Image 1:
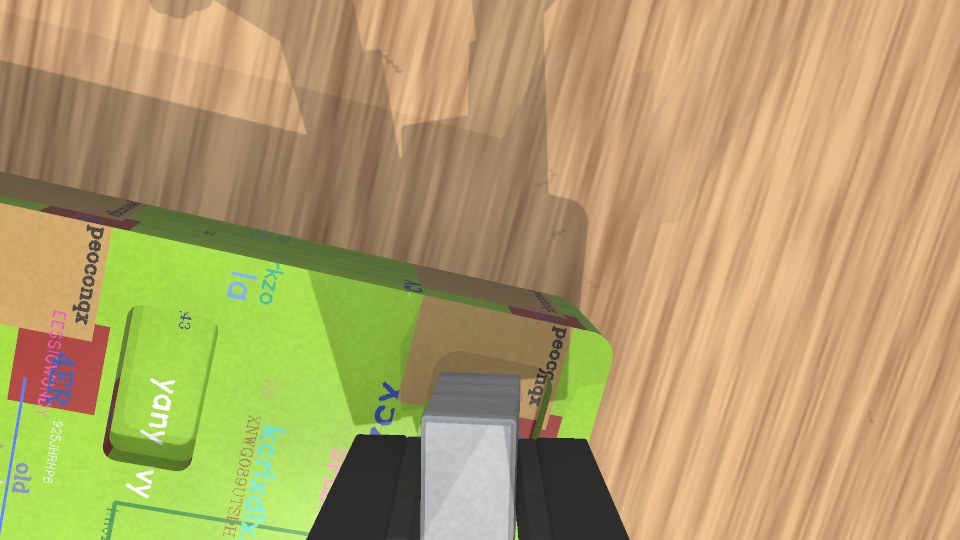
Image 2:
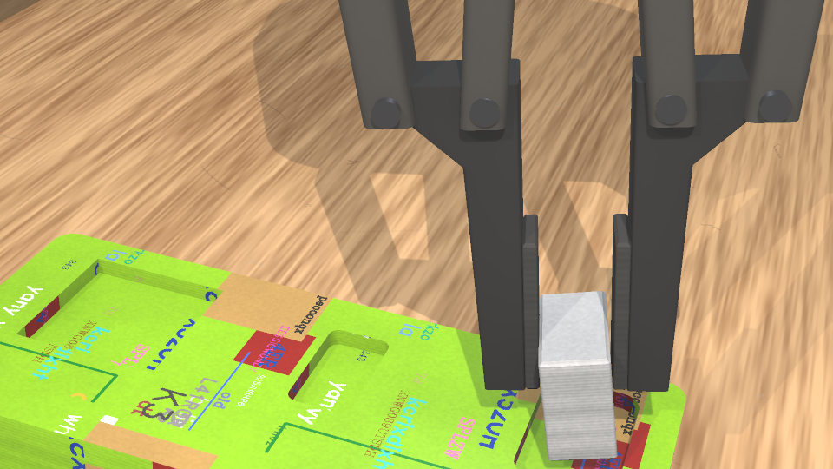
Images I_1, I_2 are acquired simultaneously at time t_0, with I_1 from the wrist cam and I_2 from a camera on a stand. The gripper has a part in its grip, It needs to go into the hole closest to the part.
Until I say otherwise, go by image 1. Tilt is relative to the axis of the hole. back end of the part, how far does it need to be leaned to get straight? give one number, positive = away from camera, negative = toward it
+6°

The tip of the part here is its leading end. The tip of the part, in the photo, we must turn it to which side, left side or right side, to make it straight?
left

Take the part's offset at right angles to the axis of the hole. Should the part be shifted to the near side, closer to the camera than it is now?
No

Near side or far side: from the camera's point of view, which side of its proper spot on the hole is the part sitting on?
Near side

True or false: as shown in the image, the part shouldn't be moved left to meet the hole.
False

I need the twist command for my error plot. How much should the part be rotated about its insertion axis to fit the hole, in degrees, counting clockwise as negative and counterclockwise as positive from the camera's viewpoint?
-13°
